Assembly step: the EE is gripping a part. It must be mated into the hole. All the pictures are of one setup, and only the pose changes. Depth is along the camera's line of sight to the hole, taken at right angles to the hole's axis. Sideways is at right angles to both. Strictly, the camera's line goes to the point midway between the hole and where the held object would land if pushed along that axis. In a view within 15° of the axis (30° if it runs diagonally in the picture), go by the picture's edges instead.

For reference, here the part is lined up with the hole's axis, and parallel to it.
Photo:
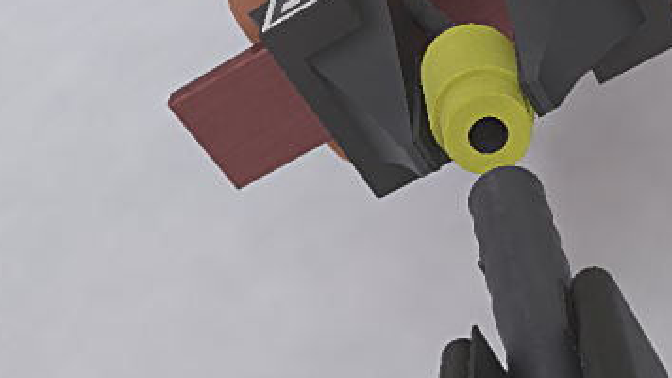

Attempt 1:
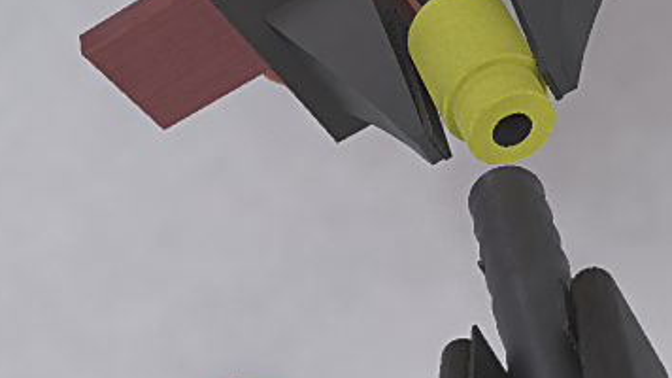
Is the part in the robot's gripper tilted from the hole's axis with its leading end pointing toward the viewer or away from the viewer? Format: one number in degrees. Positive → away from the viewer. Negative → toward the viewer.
19
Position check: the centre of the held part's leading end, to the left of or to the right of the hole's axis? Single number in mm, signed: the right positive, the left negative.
-4.8
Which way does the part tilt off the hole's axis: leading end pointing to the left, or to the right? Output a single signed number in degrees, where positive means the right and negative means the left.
5
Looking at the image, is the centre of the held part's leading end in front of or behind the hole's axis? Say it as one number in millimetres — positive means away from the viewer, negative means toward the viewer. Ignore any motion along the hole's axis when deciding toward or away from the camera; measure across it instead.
0.3
